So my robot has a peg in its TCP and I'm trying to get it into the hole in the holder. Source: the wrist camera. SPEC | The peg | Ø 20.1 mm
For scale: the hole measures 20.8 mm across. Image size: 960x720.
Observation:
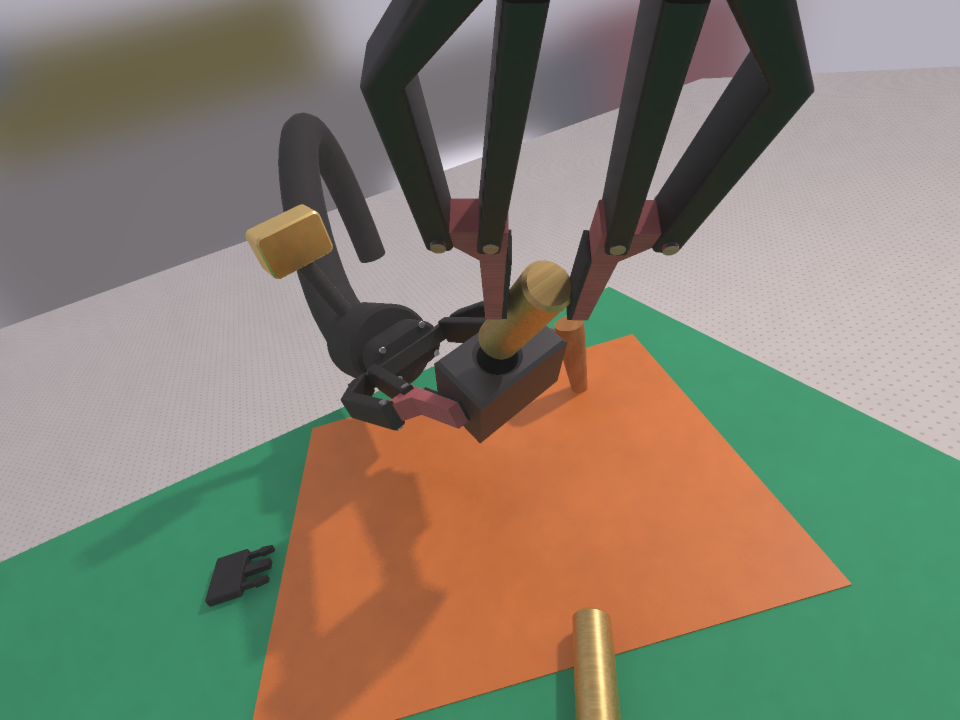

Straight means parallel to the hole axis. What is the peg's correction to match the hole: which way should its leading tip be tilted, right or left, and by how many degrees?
Right, 16 degrees

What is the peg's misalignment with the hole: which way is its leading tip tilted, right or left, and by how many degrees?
Left, 16 degrees

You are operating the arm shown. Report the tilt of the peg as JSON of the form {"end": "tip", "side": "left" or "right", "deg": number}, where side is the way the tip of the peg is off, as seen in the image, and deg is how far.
{"end": "tip", "side": "left", "deg": 16}

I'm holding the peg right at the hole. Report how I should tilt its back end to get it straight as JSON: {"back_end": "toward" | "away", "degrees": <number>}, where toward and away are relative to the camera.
{"back_end": "away", "degrees": 16}
